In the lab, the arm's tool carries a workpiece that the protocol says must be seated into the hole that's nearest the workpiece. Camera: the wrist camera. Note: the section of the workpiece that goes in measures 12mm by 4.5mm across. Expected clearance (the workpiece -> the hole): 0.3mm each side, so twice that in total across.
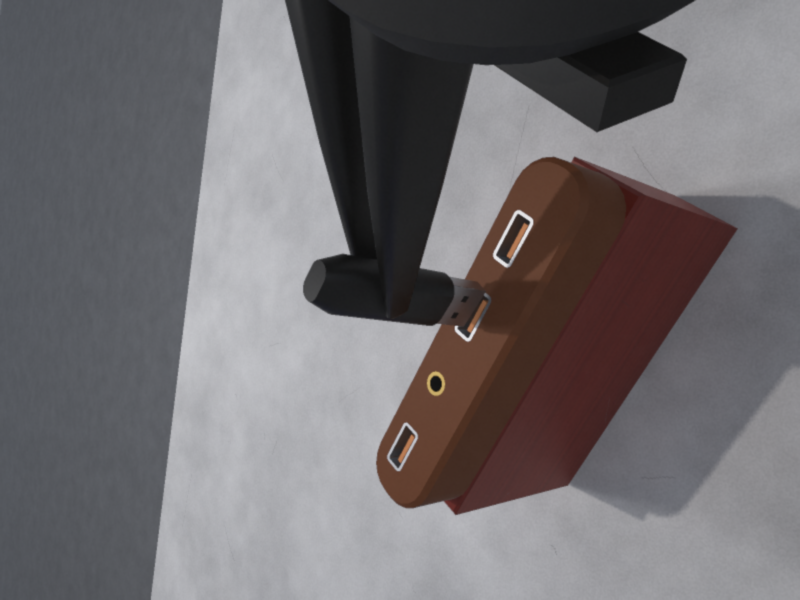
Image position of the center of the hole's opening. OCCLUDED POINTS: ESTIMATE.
(472, 314)
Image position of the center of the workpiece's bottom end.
(470, 304)
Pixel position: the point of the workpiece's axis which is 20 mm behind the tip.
(413, 295)
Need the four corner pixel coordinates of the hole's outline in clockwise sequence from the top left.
(477, 289), (489, 299), (468, 339), (456, 328)
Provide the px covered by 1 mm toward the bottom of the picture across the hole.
3.7
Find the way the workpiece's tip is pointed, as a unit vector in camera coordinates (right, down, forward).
[0.76, 0.11, 0.64]
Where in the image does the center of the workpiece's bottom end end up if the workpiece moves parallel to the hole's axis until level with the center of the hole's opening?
(476, 304)
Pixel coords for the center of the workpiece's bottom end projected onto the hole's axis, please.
(466, 314)
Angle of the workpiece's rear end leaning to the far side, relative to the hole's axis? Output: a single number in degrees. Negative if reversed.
5
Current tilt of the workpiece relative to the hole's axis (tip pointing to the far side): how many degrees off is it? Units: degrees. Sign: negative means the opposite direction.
-5
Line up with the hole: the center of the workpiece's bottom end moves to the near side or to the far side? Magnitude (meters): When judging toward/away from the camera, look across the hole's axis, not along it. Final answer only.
far side, 0.0011 m
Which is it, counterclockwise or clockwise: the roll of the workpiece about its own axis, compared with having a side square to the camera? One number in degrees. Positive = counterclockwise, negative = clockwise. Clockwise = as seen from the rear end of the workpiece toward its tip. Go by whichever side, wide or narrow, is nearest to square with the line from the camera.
-31
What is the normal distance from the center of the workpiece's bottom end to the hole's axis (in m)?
0.0029 m
